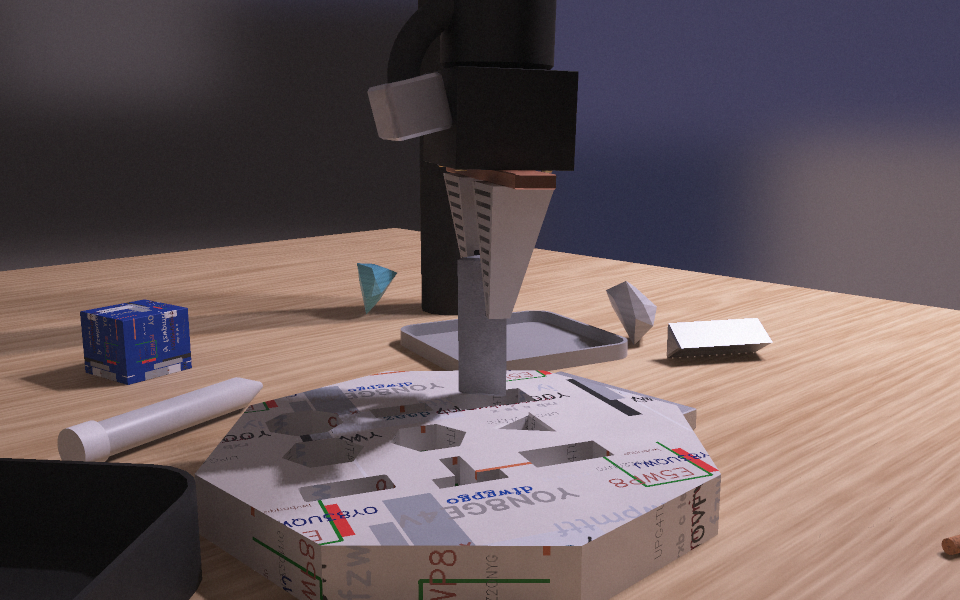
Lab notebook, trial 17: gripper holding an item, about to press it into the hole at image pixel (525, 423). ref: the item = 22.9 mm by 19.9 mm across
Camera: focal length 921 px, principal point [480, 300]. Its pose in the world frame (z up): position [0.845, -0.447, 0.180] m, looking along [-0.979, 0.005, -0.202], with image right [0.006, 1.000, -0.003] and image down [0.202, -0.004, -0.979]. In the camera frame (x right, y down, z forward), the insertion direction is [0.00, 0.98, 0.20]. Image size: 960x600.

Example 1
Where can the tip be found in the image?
[485, 391]
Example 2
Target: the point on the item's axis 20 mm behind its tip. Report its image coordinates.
[485, 350]
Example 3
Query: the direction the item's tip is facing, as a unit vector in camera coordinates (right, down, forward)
[0.00, 0.98, 0.20]
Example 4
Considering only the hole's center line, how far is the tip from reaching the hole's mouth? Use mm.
1.8 mm
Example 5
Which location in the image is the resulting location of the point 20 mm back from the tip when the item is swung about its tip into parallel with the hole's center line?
[485, 350]
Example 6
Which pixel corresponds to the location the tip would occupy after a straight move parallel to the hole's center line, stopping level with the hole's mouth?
[485, 395]
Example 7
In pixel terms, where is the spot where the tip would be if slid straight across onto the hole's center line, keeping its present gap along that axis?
[525, 419]
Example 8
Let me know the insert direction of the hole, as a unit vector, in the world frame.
[0.00, 0.00, -1.00]
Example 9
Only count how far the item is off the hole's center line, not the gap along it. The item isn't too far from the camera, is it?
Yes, it is.
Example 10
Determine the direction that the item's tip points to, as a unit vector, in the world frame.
[0.00, 0.00, -1.00]
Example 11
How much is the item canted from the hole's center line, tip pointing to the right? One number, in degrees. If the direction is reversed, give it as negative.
0
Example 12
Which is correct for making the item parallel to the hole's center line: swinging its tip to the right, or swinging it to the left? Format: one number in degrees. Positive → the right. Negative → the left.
0
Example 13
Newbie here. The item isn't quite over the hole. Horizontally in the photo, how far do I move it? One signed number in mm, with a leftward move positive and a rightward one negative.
-17.8 mm
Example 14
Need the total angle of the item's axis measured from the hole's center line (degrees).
0
